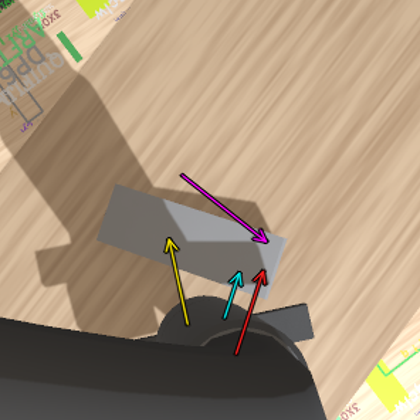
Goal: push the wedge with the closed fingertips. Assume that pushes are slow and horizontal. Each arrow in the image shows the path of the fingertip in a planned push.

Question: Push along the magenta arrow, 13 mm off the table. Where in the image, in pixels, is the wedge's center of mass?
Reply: (209, 247)

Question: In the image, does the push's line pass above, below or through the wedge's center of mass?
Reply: Above it

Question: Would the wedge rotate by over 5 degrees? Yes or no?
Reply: Yes
